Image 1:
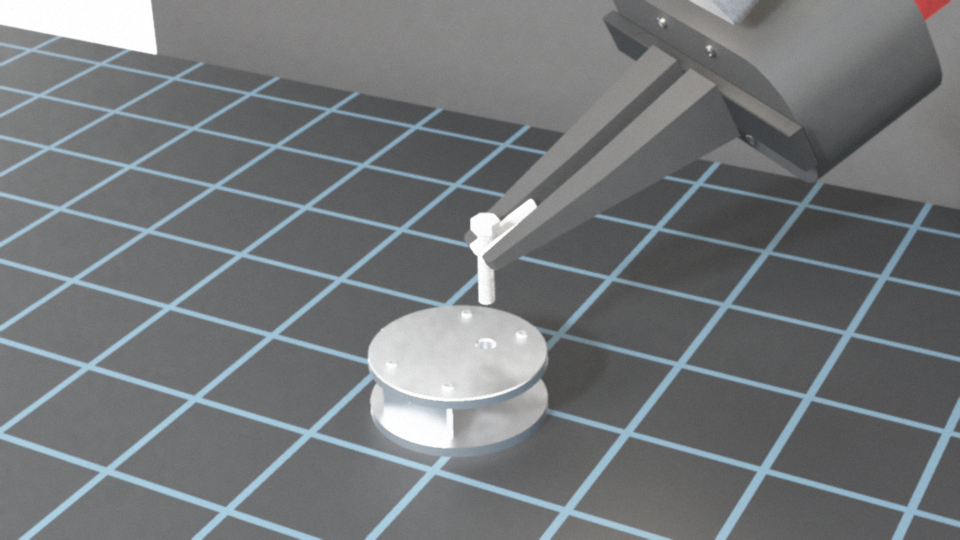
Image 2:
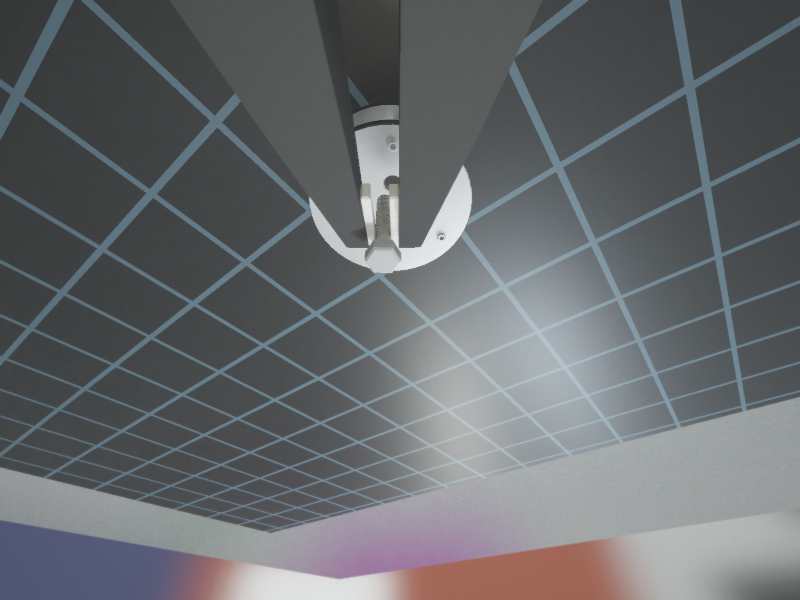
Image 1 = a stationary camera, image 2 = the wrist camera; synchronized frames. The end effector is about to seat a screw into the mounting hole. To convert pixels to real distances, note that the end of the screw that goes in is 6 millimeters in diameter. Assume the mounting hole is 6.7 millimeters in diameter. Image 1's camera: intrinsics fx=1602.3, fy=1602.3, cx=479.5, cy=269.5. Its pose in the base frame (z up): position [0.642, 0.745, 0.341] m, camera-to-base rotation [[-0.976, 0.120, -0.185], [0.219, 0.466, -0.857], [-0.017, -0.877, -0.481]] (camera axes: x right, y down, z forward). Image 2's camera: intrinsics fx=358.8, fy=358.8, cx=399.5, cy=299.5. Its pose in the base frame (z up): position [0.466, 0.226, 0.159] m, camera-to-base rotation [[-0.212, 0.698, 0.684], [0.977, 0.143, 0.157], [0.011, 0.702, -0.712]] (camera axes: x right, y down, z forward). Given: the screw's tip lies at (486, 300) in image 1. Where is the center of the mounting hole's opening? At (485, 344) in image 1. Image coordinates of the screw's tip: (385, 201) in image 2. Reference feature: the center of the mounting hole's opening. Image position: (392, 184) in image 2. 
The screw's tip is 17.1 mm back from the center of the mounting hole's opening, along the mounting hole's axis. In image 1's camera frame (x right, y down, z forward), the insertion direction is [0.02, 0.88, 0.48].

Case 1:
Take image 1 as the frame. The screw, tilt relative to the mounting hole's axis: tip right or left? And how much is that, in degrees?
0°
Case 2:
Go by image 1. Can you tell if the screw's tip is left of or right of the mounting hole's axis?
right
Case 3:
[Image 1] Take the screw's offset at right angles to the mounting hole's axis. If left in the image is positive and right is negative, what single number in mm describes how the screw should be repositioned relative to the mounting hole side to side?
+0.8 mm
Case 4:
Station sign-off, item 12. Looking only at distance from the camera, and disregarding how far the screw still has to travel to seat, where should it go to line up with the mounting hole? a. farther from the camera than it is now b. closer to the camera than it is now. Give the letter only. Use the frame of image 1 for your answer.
b
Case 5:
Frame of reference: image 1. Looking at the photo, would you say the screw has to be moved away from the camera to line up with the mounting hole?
No
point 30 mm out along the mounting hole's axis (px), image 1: (484, 274)
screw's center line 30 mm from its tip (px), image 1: (485, 229)
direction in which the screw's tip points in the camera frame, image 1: [0.02, 0.88, 0.48]
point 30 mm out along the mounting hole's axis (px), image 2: (392, 226)
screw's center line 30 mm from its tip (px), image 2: (383, 252)
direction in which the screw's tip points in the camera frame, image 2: [-0.01, -0.70, 0.71]
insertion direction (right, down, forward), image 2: [-0.01, -0.70, 0.71]
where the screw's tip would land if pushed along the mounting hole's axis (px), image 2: (385, 179)
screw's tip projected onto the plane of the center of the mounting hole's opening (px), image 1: (487, 339)
